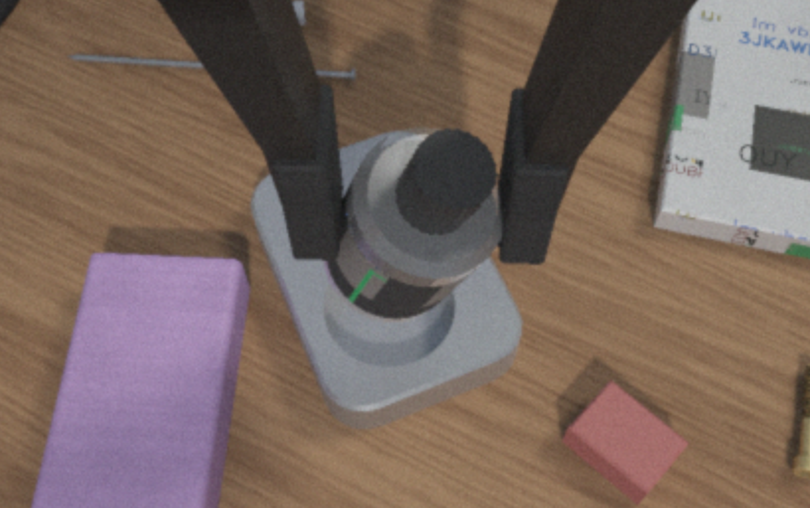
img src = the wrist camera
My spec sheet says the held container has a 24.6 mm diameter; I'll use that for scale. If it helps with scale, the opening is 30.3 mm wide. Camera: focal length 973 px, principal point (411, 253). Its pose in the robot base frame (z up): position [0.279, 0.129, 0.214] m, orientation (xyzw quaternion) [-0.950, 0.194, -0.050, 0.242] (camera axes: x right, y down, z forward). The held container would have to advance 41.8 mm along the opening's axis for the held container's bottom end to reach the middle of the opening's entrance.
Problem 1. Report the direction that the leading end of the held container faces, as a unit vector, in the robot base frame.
[-0.13, 0.27, -0.95]
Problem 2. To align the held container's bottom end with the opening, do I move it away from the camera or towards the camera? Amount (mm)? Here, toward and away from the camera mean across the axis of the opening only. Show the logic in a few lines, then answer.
Leading end at (387, 260), opening at (389, 305)
Gap along the axis ≈ 41.8 mm
Pushed straight in, it lands at (390, 348)
Its miss has a component of 43.1 px towards the camera
Scale that way ≈ 4.05 px/mm
Offset = 43.1 / 4.05 = 10.6 mm
So: 10.6 mm away
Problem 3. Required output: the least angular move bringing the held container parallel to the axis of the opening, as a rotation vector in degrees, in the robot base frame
[-16, -8, 0]
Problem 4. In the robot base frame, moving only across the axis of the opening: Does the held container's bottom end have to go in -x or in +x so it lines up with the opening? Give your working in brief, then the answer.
Move right ≈ 0.0 mm, along [0.94, -0.35, 0.00]
Move away from the camera ≈ 10.7 mm, along [0.35, 0.94, 0.00]
x: 0.0 × 0.94 + 10.7 × 0.35 = 3.7 mm
So: +x
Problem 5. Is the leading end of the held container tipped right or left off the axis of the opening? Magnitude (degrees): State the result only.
12 degrees left
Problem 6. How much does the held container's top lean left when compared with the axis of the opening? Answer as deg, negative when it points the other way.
-12
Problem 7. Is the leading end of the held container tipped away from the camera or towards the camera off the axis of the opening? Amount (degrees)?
12 degrees away
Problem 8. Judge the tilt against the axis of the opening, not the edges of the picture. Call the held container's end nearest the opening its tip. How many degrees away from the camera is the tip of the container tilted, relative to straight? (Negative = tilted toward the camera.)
12°
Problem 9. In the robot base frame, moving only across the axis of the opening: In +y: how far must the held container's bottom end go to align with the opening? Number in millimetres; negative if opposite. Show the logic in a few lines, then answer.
Move right ≈ 0.0 mm, along [0.94, -0.35, 0.00]
Move away from the camera ≈ 10.7 mm, along [0.35, 0.94, 0.00]
y: 0.0 × -0.35 + 10.7 × 0.94 = 10.1 mm
So: 10.1
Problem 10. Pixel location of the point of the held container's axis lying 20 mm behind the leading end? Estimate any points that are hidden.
(411, 227)
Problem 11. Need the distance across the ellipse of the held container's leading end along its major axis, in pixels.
111
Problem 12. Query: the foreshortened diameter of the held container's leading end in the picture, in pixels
103
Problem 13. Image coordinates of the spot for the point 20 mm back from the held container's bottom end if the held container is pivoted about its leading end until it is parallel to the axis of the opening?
(385, 203)
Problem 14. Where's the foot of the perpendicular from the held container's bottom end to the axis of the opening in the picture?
(385, 210)
